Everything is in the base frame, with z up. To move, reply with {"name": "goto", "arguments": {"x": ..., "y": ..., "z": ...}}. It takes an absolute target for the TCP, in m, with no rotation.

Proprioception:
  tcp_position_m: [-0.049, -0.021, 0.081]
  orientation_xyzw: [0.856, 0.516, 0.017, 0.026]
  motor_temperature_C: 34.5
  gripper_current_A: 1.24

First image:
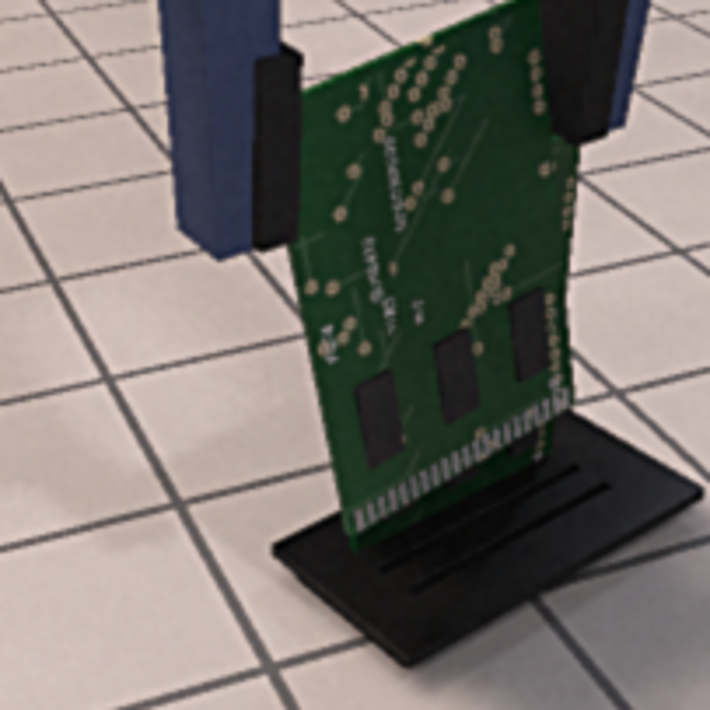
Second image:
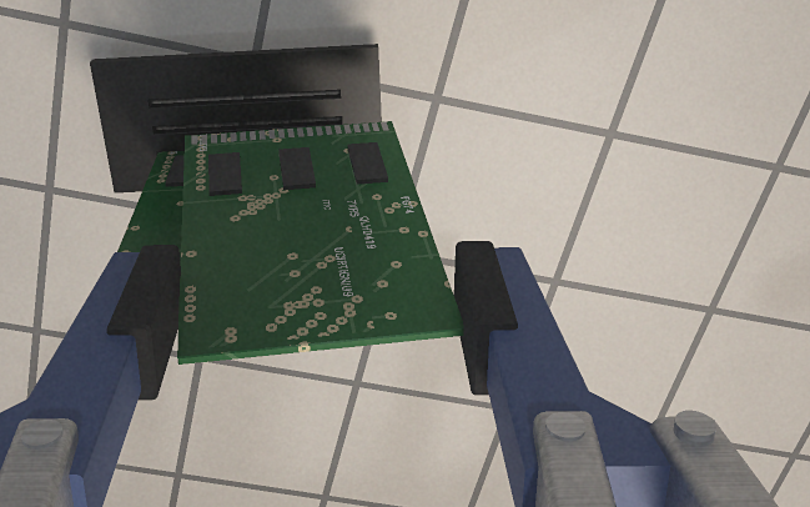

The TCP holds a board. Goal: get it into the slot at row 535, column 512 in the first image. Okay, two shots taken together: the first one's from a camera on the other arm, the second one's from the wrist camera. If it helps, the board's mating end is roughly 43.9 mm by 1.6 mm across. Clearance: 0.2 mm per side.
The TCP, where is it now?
[-0.049, -0.021, 0.081]
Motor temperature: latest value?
34.5 C
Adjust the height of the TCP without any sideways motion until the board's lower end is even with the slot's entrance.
{"name": "goto", "arguments": {"x": -0.049, "y": -0.021, "z": 0.062}}
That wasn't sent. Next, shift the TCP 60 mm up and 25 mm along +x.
{"name": "goto", "arguments": {"x": -0.024, "y": -0.021, "z": 0.141}}
